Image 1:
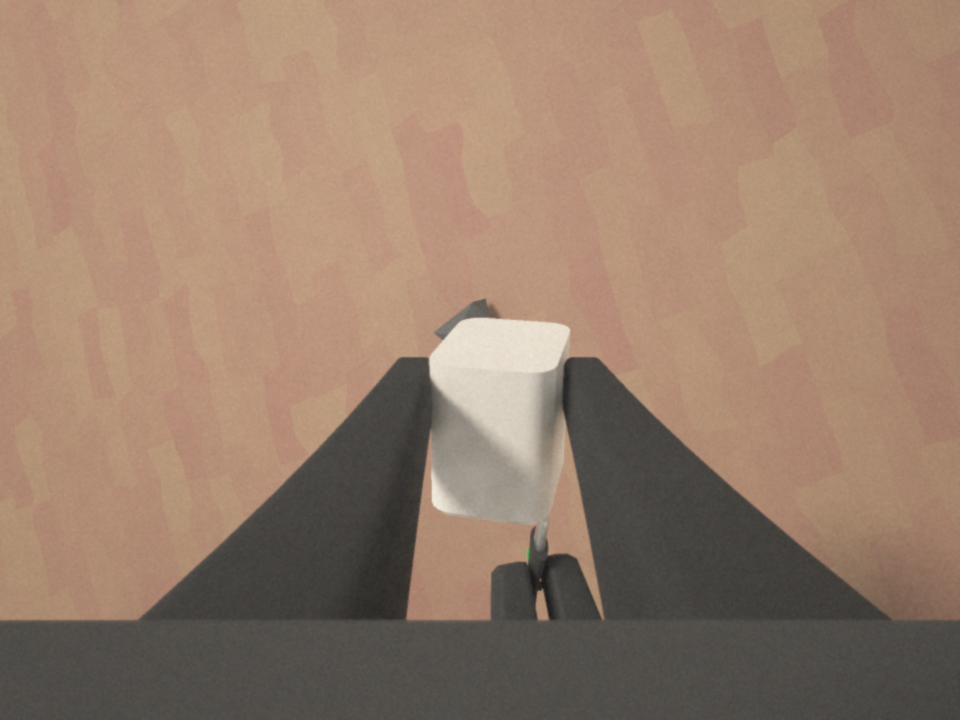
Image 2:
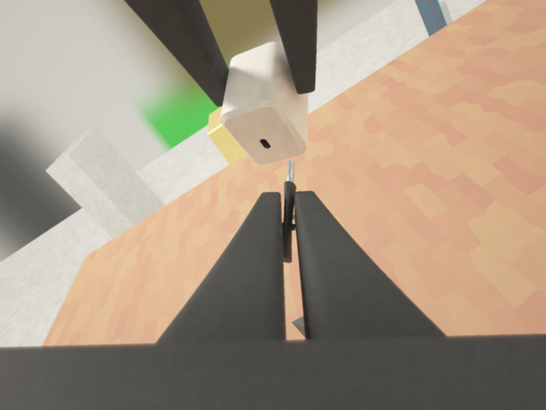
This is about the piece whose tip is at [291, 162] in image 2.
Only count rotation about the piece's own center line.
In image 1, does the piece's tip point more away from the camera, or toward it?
toward

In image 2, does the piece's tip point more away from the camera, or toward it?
away

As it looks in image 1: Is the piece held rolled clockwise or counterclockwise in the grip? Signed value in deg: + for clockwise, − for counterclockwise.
10
